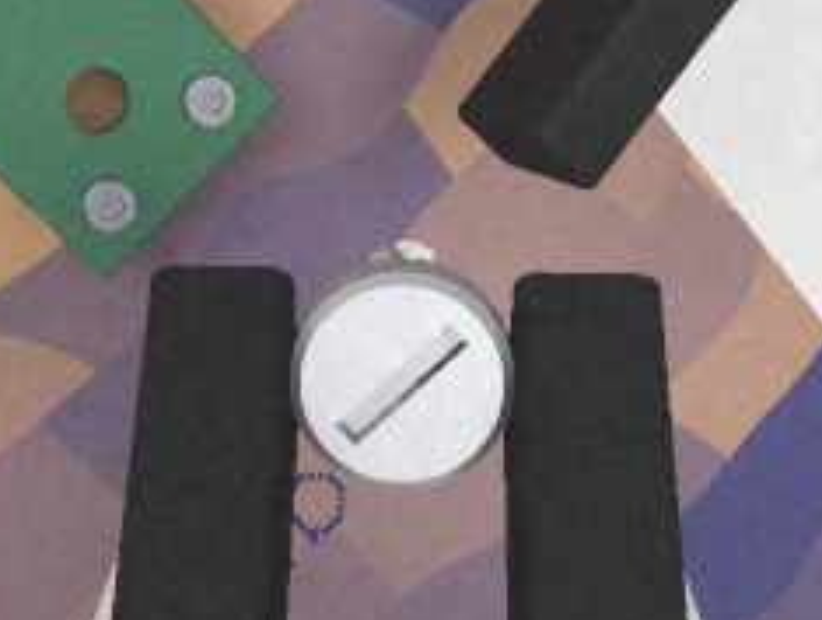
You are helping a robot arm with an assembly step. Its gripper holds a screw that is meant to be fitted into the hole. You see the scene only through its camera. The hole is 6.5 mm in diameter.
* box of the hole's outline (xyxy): [64, 67, 130, 134]
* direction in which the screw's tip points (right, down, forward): [0.08, -0.21, 0.97]

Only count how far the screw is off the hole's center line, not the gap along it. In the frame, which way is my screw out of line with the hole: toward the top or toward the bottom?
bottom

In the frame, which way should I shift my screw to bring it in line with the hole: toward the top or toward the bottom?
top

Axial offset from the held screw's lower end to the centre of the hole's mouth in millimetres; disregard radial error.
Can't tell exactly when looking along the axis: probably 73 to 94 mm. A side view would help.
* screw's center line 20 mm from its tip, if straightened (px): (539,365)
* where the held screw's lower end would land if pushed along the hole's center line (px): (112,122)
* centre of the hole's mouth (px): (97,100)
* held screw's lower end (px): (403,288)

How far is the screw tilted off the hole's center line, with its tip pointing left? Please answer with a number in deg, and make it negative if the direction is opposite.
-20.8

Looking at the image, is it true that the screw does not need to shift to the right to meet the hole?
Yes

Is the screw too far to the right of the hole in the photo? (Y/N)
Y
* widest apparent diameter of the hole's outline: 68 px
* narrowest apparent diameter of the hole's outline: 65 px
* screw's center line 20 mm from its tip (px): (401,371)
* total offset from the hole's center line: 3 mm
